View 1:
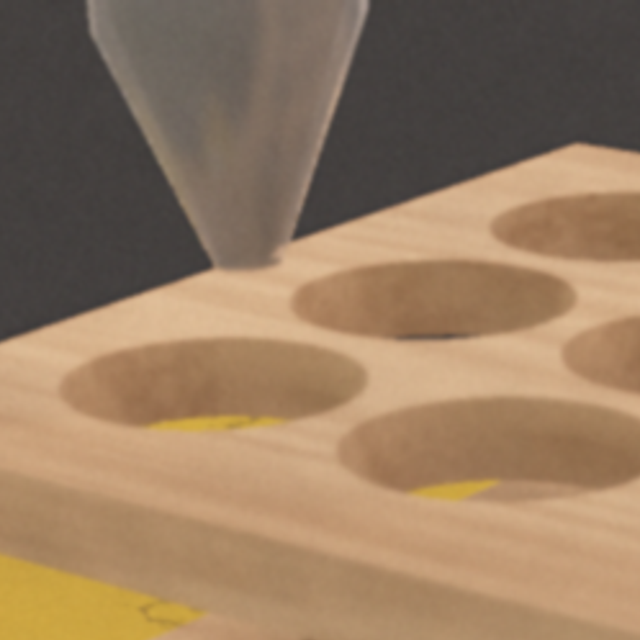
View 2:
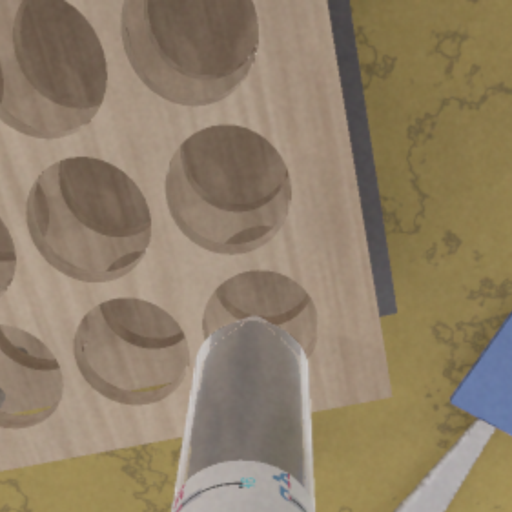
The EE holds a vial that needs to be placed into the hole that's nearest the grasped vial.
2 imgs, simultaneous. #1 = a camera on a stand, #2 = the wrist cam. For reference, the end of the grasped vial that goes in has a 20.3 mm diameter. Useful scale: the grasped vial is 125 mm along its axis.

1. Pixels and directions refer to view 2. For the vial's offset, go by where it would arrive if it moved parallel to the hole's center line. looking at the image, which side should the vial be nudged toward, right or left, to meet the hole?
right

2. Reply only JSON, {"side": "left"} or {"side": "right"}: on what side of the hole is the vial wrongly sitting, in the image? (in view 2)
{"side": "left"}

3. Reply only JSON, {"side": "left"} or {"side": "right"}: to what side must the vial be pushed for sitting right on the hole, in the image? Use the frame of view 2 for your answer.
{"side": "right"}

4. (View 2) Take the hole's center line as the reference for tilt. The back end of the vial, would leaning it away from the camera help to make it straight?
No

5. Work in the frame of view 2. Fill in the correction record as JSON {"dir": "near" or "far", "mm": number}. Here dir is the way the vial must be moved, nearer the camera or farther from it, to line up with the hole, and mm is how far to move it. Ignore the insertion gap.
{"dir": "far", "mm": 4}

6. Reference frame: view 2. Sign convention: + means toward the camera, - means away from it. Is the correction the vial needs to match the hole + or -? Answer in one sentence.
The correction is -.
